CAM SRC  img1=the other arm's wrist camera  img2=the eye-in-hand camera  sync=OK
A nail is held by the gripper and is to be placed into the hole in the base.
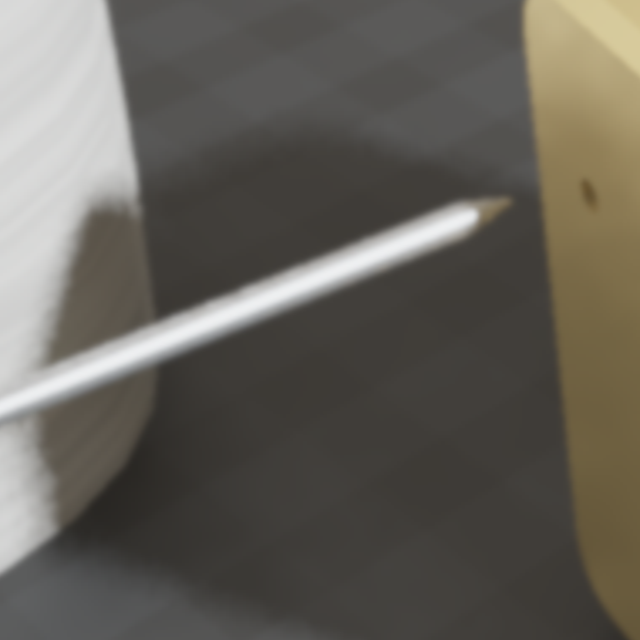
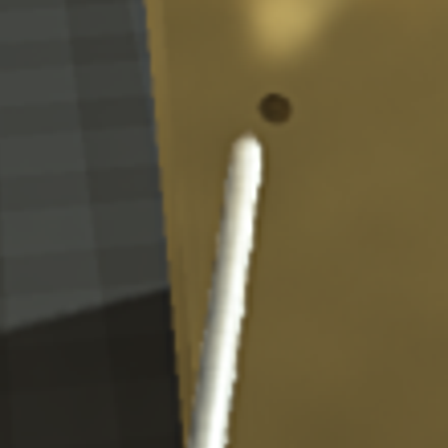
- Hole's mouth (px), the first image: (589, 196)
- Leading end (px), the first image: (509, 200)
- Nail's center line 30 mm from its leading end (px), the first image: (67, 379)
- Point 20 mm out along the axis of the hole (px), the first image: (309, 297)
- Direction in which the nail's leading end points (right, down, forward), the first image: [0.80, -0.37, 0.47]
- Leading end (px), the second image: (249, 130)
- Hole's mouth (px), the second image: (275, 109)
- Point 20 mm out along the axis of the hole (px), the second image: (246, 246)
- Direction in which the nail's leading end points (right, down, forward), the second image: [0.01, -0.65, 0.76]
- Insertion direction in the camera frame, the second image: [0.05, -0.63, 0.78]
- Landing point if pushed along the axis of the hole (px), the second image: (256, 97)
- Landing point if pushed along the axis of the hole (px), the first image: (579, 175)
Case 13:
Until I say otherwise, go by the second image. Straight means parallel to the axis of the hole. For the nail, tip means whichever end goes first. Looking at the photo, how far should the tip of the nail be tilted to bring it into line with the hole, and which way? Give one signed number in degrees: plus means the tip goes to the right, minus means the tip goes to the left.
2°
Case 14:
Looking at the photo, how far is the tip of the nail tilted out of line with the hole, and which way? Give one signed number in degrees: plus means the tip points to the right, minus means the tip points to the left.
-2°
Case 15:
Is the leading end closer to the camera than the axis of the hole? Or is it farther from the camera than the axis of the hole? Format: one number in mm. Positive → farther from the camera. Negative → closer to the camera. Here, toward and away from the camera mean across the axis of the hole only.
-0.6
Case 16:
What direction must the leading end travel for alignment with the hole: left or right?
Right
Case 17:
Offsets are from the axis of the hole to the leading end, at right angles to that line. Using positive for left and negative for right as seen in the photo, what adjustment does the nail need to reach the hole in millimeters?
-1.5 mm
